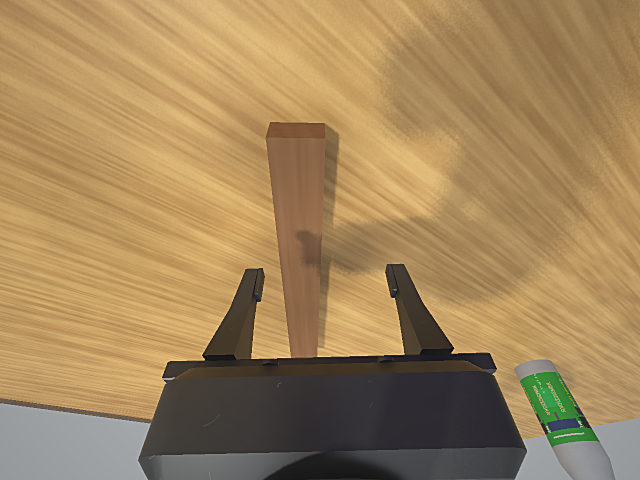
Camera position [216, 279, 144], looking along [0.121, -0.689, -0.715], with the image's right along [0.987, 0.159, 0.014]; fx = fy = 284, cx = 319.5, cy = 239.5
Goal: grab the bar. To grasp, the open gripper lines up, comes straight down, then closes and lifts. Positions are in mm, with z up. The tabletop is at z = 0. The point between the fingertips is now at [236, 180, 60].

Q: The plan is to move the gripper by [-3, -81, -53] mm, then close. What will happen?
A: It's held firmly, and lifts cleanly.
